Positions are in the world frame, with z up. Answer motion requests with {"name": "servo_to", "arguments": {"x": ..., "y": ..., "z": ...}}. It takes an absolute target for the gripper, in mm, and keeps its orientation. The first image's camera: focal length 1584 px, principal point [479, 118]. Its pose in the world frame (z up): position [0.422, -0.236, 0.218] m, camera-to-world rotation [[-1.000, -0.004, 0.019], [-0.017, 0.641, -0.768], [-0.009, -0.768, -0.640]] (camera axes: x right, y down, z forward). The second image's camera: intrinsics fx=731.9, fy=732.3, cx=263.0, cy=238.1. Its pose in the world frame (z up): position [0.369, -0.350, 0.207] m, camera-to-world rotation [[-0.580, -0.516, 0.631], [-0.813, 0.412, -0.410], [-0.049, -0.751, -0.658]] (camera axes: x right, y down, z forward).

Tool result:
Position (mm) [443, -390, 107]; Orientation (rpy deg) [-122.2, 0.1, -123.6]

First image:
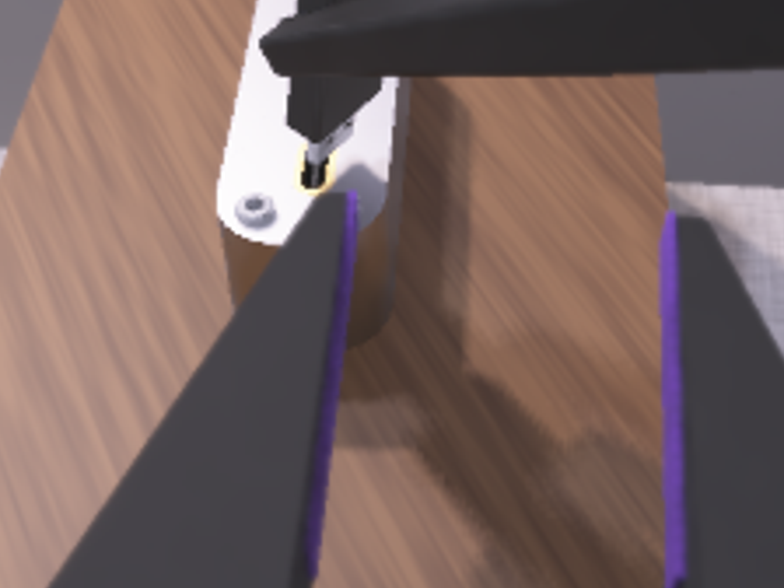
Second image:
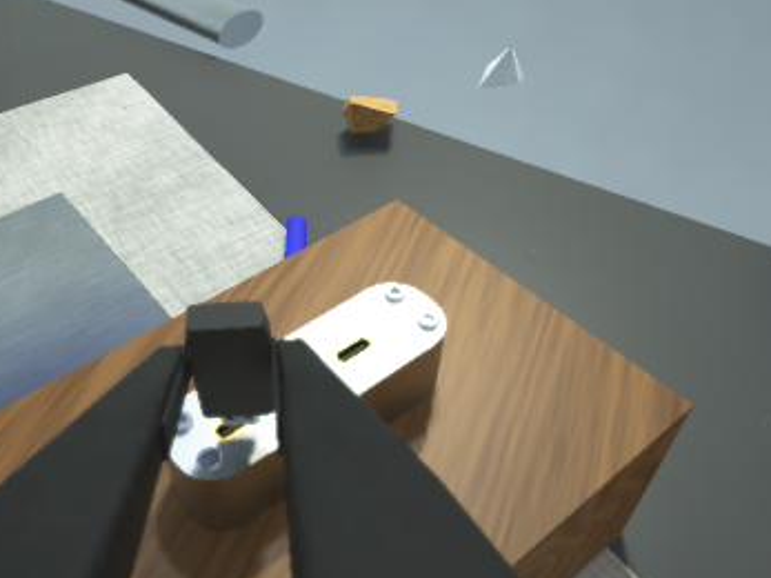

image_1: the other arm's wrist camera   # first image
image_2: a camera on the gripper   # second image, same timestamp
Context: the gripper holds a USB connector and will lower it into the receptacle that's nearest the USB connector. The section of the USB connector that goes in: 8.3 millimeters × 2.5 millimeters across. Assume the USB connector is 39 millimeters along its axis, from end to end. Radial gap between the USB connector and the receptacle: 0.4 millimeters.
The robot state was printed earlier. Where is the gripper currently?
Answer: [443, -390, 107]
